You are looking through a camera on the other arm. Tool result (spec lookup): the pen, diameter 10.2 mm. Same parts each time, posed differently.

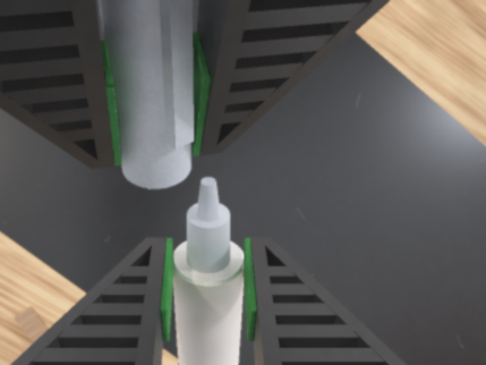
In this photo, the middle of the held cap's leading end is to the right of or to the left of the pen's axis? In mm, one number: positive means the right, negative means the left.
-10.3
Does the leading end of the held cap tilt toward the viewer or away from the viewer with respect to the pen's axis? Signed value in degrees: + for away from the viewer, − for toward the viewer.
+5
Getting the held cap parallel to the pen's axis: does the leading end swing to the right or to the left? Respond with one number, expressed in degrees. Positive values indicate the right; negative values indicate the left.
0
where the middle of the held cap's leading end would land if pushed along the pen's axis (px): [157, 176]
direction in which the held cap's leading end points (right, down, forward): [-0.01, 0.65, 0.76]

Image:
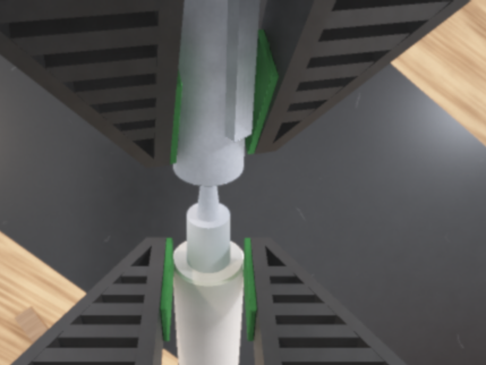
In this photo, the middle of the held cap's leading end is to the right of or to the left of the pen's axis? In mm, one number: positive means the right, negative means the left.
0.0
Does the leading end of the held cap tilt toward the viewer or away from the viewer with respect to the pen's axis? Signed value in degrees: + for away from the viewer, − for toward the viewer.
0
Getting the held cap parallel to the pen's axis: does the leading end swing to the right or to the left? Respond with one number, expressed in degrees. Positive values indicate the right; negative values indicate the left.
0
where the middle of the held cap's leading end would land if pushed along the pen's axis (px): [208, 181]
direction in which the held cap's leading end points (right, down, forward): [0.00, 0.72, 0.70]

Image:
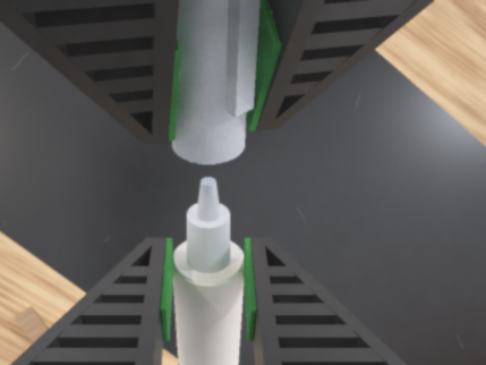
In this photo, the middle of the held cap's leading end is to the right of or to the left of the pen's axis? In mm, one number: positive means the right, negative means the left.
0.0
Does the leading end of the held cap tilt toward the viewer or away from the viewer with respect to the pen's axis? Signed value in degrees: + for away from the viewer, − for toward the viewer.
0
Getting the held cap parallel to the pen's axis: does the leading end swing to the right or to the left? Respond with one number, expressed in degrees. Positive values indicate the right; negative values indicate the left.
0
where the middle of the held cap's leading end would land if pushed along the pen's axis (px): [208, 181]
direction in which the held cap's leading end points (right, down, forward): [0.00, 0.71, 0.70]

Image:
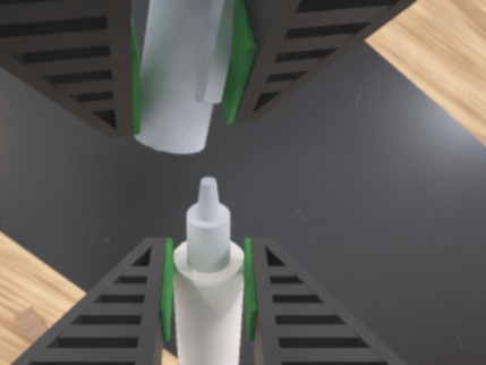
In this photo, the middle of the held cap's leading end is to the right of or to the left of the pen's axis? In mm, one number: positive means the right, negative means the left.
-7.6
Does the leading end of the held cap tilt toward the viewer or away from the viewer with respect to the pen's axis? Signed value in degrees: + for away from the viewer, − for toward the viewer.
-11
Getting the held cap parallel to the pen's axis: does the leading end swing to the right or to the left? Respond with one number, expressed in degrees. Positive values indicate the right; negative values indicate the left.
+12
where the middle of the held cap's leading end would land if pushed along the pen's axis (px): [171, 180]
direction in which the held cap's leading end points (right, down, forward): [-0.21, 0.82, 0.53]

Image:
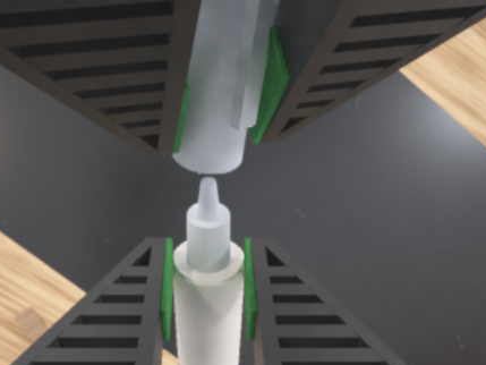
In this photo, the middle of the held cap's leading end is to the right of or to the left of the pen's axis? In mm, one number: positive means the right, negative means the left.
-0.3
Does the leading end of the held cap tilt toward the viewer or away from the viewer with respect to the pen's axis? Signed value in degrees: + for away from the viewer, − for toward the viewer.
-2
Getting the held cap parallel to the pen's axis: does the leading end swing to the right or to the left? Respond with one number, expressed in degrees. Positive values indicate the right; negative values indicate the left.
+6
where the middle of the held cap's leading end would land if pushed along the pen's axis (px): [206, 177]
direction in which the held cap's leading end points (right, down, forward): [-0.11, 0.73, 0.68]

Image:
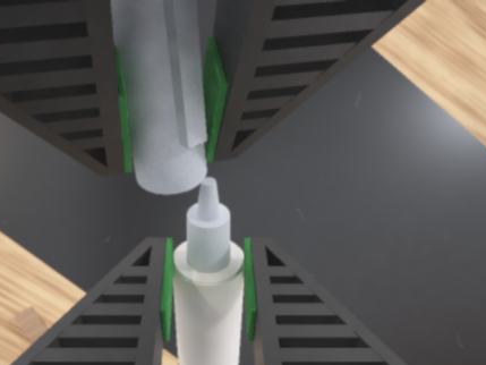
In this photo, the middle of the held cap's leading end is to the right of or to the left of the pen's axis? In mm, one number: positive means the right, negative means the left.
-7.3
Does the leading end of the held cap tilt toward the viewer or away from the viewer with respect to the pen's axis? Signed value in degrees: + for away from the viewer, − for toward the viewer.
+1
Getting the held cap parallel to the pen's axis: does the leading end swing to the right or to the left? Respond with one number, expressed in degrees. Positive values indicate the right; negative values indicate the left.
-4
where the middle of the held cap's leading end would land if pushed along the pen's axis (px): [172, 185]
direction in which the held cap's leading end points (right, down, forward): [0.06, 0.70, 0.71]

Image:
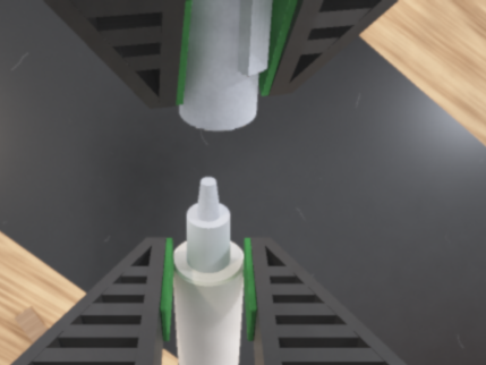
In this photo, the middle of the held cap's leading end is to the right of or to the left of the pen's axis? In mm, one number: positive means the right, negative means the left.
+1.7
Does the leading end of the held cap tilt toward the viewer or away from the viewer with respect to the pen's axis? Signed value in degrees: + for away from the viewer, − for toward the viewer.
0
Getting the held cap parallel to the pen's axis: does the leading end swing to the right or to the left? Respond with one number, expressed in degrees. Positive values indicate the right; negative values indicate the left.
0
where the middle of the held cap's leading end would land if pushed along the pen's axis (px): [216, 183]
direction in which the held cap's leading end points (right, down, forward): [0.00, 0.71, 0.70]

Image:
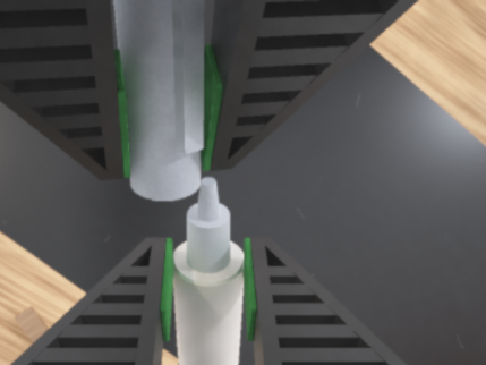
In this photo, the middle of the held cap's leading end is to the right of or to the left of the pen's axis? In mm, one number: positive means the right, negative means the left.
-8.5
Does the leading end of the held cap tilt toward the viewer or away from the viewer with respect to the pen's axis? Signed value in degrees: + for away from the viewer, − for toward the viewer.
-5
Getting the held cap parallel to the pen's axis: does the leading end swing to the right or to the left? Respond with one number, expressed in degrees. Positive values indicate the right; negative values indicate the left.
+1
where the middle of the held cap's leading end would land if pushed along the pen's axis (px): [166, 186]
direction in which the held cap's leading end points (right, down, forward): [-0.01, 0.78, 0.63]
